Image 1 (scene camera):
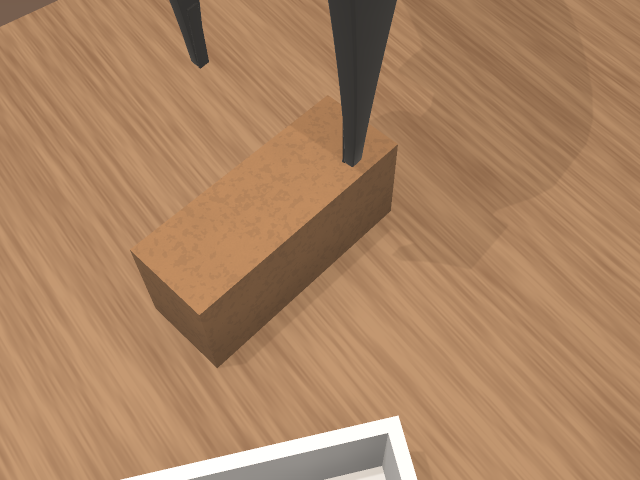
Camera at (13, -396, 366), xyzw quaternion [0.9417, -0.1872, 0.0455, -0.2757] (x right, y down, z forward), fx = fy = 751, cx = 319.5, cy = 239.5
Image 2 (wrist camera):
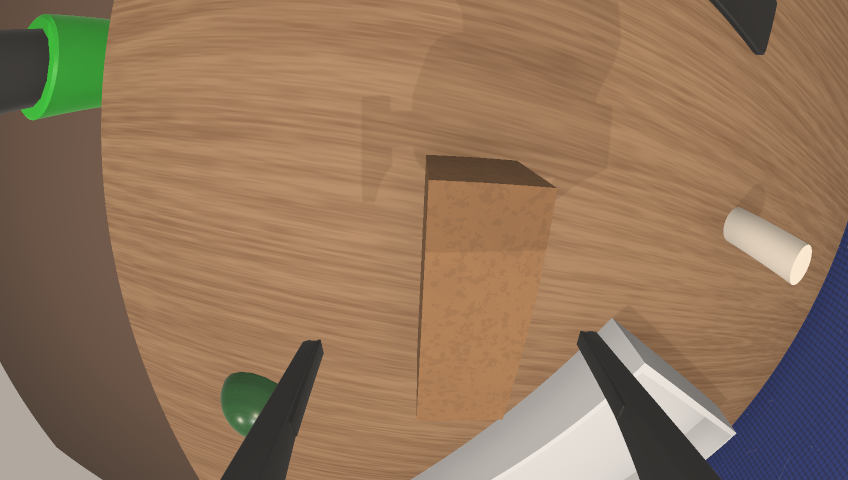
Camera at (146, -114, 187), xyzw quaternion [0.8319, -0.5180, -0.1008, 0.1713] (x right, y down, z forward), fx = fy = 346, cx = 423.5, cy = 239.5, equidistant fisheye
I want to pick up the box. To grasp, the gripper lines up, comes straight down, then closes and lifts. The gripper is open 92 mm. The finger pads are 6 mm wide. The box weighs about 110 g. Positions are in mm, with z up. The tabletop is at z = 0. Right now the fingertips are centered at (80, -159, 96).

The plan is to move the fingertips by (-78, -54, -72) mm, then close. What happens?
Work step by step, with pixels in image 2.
Open fingertips: (390, 382) and (525, 377)
Their height above the table: 24 mm
Way in: clear.
The fingers overlap it by 37 mm from their tips.
They only catch its edge, so the first finger pushes it aside.
Answer: A finger catches its edge, and pushes it aside.

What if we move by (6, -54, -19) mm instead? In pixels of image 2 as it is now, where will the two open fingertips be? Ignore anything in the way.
(460, 351) and (645, 333)

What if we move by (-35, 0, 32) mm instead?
(279, 463) and (542, 464)
